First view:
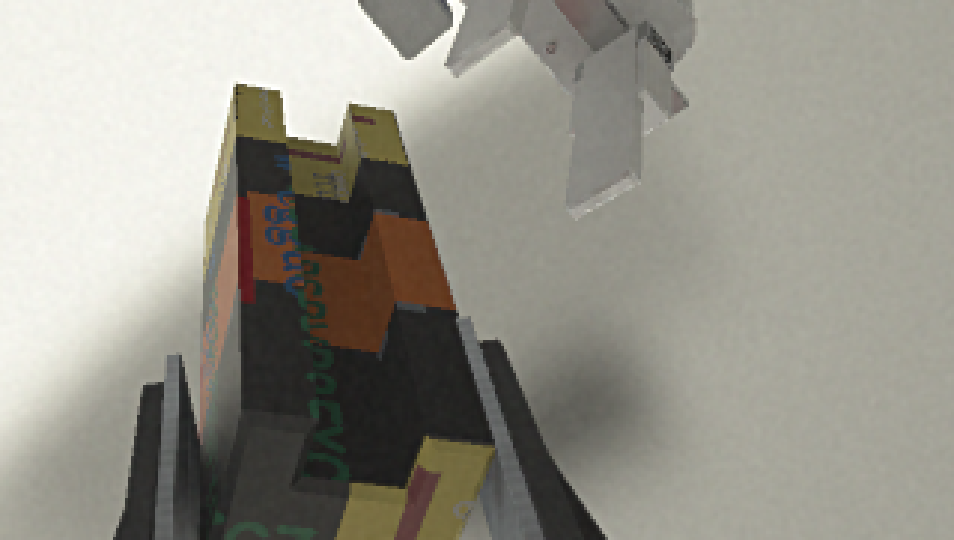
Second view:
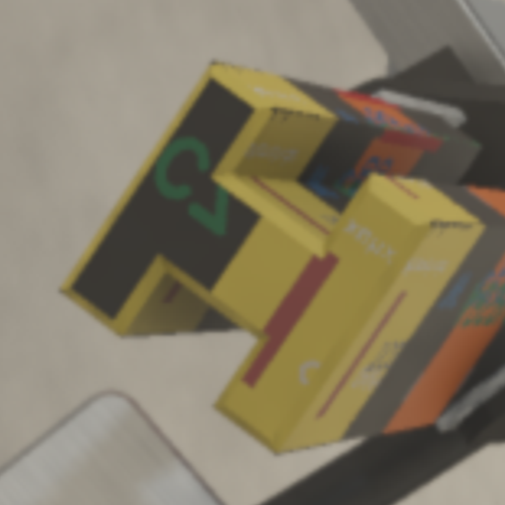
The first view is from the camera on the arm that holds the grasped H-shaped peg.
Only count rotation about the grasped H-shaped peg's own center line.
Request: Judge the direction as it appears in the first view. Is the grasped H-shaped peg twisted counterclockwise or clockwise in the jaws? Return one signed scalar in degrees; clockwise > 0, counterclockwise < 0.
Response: 19
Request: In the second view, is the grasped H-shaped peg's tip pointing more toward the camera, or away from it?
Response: Toward
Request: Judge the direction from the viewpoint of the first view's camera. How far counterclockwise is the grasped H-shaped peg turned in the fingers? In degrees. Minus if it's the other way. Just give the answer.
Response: -19
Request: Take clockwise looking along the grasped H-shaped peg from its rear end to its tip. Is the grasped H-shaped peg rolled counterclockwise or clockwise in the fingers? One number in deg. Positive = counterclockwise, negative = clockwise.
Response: -19
